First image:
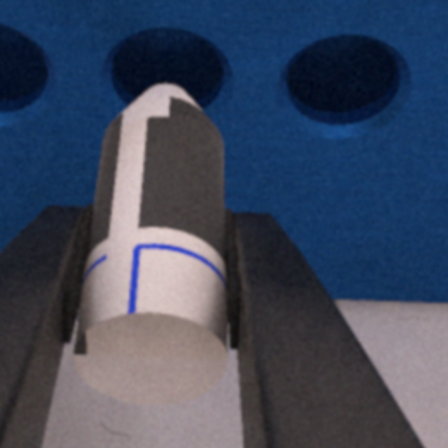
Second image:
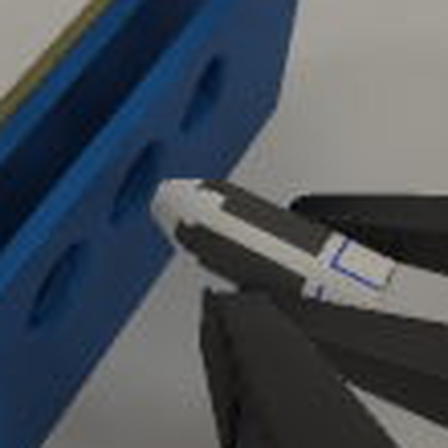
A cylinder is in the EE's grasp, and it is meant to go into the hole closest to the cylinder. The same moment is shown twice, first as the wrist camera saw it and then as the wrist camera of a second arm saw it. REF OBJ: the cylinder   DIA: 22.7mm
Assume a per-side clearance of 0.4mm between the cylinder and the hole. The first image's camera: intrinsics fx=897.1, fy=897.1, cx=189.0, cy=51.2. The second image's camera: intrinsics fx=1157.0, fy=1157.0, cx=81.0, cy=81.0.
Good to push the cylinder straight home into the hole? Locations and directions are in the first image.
Yes. It's lined up and straight, so push it straight in.
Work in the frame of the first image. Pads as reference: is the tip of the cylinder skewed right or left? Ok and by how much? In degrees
0°
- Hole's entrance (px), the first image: [166, 82]
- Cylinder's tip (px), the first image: [165, 102]
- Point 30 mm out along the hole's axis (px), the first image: [160, 187]
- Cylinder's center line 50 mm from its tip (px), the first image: [153, 310]
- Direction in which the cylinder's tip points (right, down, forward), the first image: [0.02, -0.60, 0.80]
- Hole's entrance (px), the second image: [137, 186]
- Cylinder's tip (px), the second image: [159, 196]
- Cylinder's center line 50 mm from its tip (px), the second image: [340, 288]
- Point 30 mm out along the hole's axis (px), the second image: [242, 239]
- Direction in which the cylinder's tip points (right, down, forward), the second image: [-0.84, -0.40, 0.36]
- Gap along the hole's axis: 6.3 mm
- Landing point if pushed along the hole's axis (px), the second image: [137, 186]
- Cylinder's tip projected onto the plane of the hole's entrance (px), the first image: [167, 82]
